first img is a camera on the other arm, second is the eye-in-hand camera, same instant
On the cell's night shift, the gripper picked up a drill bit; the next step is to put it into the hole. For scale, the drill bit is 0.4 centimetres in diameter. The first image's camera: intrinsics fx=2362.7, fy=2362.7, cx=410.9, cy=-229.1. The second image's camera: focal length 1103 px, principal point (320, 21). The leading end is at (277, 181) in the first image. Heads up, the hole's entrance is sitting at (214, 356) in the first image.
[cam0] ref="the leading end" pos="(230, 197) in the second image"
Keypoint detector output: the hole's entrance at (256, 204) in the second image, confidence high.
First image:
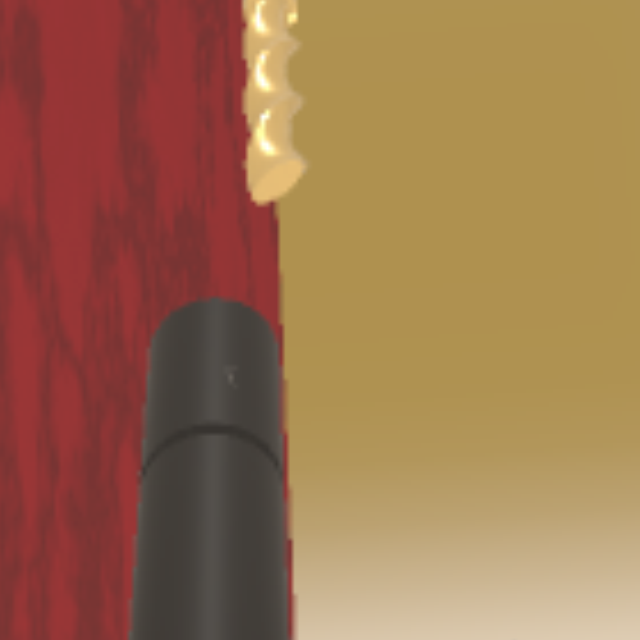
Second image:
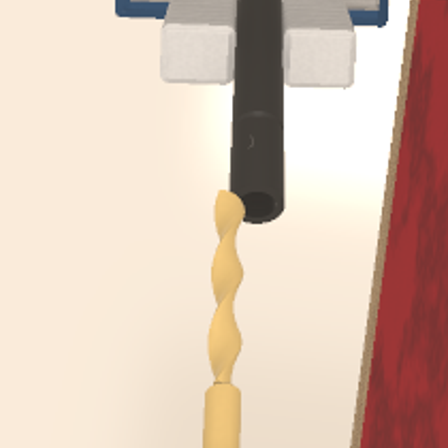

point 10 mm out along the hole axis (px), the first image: (215, 278)
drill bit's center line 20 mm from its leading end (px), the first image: (272, 58)
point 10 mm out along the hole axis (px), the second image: (256, 260)
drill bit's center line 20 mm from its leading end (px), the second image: (225, 323)
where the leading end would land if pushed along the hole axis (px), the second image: (231, 161)
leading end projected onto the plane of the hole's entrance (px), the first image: (279, 230)

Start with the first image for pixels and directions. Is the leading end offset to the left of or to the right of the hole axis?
right

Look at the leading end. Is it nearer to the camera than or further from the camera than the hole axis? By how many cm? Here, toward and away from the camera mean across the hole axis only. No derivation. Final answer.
0.84 cm nearer

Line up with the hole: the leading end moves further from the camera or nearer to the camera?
further
